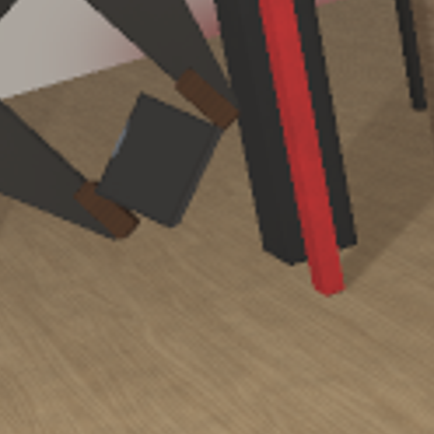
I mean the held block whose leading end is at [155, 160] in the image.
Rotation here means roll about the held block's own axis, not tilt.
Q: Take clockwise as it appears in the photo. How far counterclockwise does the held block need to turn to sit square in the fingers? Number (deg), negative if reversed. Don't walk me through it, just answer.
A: -17
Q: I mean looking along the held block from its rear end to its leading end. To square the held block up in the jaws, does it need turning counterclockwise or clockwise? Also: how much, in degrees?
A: counterclockwise, 17°
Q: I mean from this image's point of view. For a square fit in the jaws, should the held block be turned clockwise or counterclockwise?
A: clockwise
